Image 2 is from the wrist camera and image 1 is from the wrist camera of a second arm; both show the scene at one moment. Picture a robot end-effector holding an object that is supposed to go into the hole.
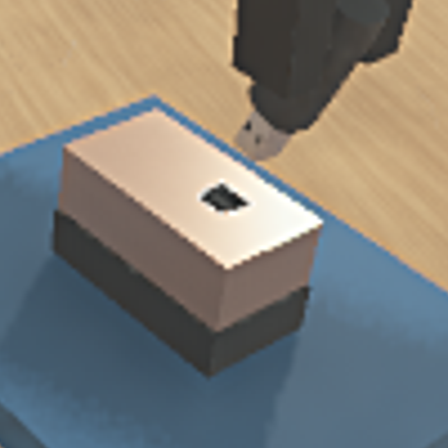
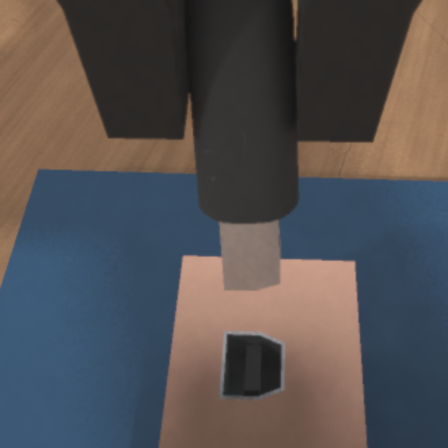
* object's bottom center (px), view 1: [253, 146]
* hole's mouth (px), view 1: [223, 199]
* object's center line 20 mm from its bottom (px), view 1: [299, 79]
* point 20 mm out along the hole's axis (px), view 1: [237, 118]
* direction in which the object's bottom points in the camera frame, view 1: [-0.32, 0.59, 0.74]
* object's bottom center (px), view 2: [253, 271]
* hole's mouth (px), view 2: [253, 364]
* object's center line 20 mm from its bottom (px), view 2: [246, 139]
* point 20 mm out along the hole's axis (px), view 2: [252, 291]
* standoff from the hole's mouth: 16.2 mm
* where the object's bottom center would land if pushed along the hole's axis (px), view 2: [253, 330]
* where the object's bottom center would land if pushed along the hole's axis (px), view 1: [241, 211]
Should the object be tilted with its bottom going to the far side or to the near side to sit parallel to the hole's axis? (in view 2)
far side
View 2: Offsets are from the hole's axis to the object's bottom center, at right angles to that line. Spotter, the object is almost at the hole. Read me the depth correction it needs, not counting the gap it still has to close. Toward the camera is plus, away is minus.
+5.1 mm
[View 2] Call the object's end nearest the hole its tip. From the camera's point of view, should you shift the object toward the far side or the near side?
The near side
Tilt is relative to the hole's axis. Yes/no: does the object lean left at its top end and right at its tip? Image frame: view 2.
yes
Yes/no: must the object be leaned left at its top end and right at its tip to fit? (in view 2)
no
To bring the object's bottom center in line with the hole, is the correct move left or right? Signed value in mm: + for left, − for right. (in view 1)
4.0
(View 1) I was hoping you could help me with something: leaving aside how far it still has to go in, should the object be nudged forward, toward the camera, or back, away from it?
back
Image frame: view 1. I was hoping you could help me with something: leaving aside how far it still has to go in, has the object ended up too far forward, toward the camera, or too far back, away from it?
forward
